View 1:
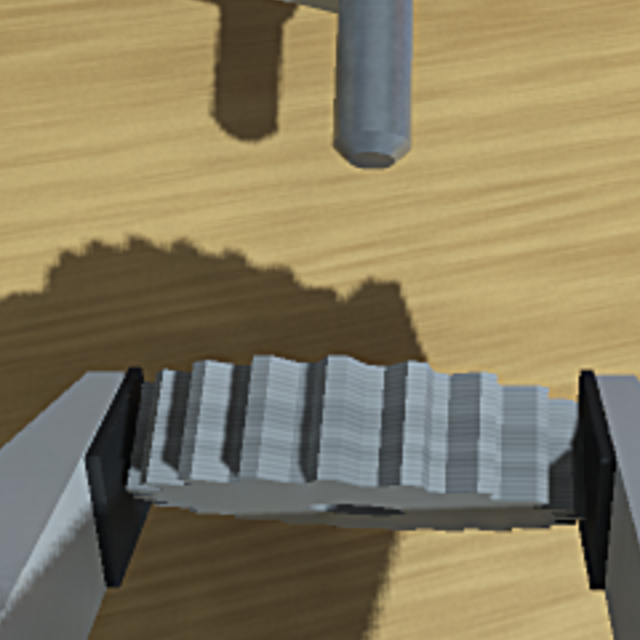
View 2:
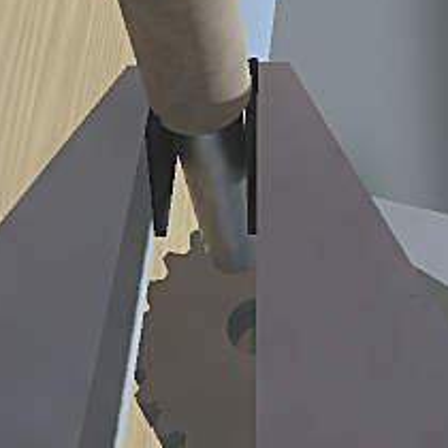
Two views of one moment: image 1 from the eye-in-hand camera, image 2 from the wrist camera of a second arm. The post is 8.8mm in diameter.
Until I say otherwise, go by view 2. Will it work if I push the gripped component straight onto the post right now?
Not yet. Swing the gripped component's tail end 3.6° to the far side, pivoting on its leading end. Then guide it straight on.
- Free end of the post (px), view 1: (371, 161)
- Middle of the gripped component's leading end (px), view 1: (364, 409)
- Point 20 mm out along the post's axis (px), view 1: (366, 341)
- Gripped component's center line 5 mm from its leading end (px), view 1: (361, 460)
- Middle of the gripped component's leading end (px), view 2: (254, 325)
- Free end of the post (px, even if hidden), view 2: (236, 250)
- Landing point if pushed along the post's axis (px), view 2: (237, 250)
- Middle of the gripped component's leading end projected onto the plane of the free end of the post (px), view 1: (371, 160)
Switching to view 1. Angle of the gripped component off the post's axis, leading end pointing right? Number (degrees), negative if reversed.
2.8
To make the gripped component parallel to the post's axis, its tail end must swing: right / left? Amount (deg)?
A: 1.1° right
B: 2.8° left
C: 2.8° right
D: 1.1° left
C
